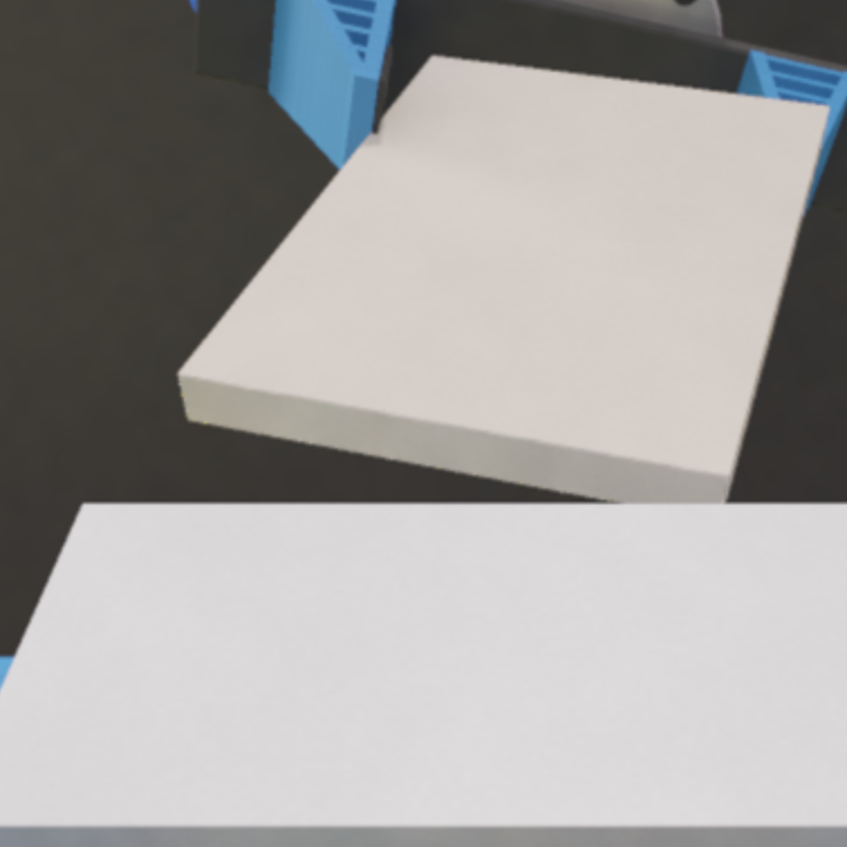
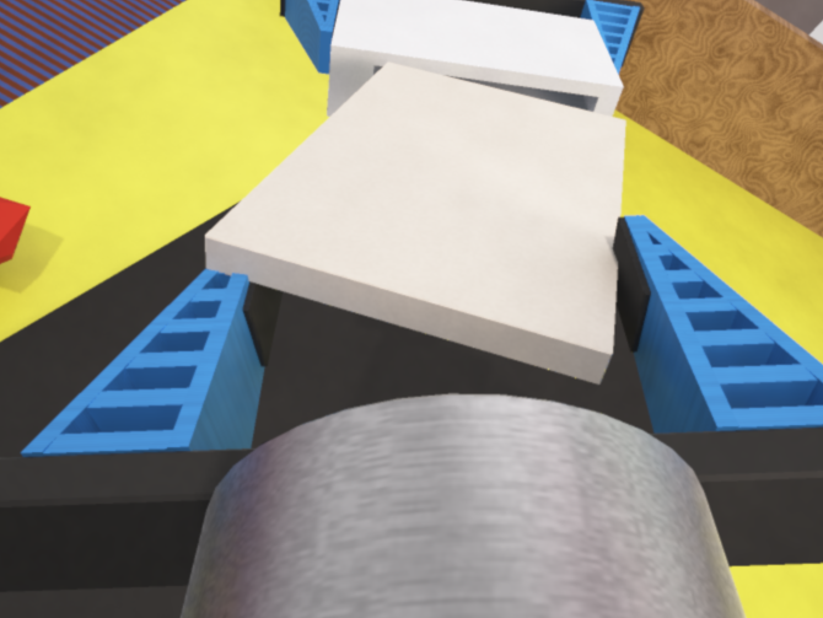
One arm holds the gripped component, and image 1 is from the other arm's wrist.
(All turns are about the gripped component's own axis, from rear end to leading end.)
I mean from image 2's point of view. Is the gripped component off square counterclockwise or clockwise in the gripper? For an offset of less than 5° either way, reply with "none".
Clockwise

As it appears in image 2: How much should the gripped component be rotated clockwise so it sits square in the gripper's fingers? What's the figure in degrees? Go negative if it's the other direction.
-12

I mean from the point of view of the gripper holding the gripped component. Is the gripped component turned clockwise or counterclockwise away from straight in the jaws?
Clockwise

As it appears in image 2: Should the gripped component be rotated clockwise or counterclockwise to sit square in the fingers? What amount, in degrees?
12° counterclockwise
